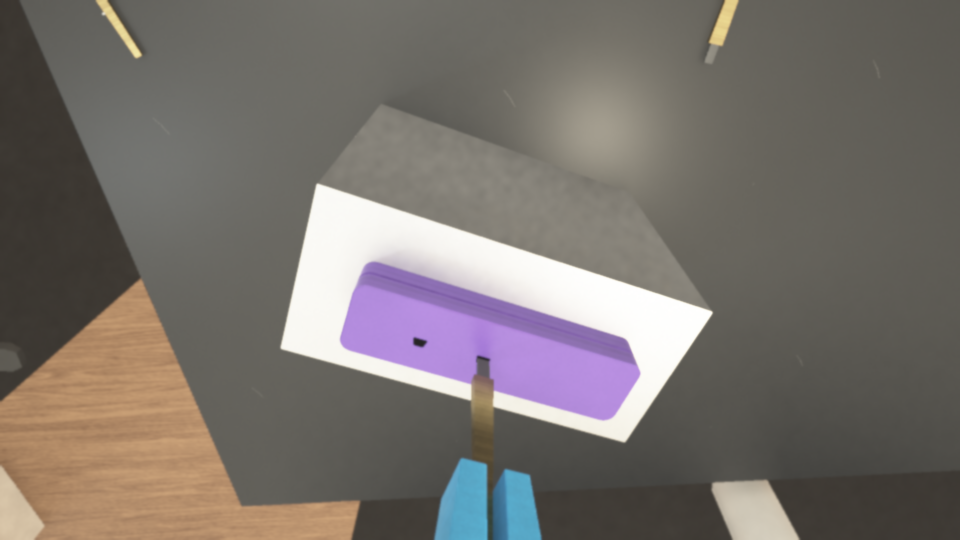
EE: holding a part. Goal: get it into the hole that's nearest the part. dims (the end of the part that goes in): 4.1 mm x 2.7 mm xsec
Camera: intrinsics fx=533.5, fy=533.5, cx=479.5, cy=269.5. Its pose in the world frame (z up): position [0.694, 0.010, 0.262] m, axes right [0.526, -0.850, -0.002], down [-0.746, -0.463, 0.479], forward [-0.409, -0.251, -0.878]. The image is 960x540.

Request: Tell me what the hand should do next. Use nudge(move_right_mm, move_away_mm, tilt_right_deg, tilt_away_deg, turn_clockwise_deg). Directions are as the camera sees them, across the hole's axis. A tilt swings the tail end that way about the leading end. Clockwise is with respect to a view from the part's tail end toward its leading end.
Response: nudge(0.0, 0.0, 0, 0, 0)

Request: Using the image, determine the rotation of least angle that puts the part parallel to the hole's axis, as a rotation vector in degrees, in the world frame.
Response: [0, 0, 0]

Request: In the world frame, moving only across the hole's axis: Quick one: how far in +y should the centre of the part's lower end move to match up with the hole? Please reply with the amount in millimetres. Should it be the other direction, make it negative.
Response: 0.0

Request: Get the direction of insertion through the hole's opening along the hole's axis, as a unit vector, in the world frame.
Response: [0.00, 0.00, -1.00]

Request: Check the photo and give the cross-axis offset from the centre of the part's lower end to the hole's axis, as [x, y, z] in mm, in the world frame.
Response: [0.0, 0.0, 0.0]

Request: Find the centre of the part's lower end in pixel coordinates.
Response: (482, 362)

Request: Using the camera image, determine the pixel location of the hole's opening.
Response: (482, 360)

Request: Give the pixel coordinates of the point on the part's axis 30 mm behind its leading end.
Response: (482, 435)

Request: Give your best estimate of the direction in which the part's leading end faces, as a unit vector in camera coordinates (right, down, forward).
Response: [0.00, -0.48, 0.88]

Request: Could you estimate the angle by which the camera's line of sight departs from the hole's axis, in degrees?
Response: 38°

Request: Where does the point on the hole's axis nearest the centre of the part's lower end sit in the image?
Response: (482, 362)

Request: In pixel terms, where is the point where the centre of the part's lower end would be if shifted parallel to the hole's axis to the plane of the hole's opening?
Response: (482, 360)

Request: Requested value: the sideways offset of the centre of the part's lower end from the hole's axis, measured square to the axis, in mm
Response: 0.0 mm

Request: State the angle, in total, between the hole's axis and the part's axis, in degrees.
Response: 0°
